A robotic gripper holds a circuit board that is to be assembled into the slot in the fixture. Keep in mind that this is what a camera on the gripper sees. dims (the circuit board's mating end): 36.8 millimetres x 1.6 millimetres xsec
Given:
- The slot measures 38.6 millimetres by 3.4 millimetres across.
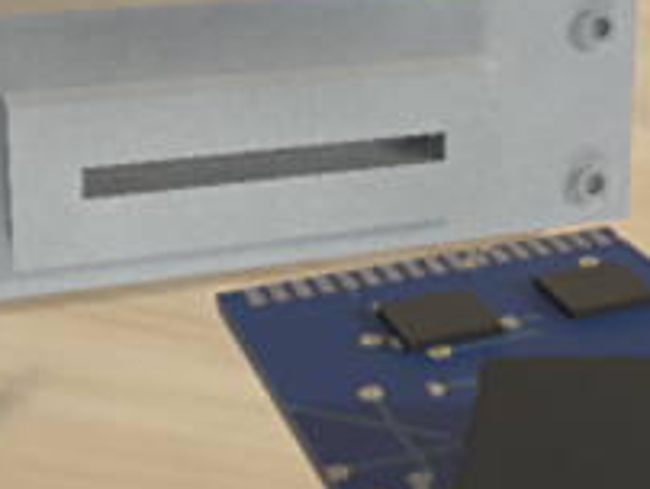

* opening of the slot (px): (272, 164)
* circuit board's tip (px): (422, 265)
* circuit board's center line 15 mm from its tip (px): (485, 331)
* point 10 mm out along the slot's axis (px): (296, 194)
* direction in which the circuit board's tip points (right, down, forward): [-0.44, -0.21, 0.87]
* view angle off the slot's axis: 22.8°
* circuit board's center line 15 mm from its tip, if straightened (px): (482, 331)
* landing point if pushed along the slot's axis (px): (324, 158)

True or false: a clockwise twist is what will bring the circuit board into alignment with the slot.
True

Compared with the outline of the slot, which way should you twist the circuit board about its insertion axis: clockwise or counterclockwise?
Twist it clockwise.

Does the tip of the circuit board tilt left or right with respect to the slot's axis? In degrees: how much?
left, 1.1°
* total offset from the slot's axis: 5.6 mm
